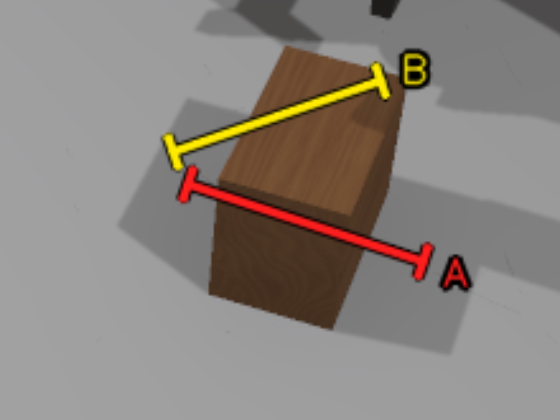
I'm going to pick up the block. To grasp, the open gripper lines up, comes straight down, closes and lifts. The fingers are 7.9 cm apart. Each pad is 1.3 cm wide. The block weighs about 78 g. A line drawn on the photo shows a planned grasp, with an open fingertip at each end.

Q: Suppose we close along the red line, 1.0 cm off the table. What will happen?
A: It's held firmly, and lifts cleanly.
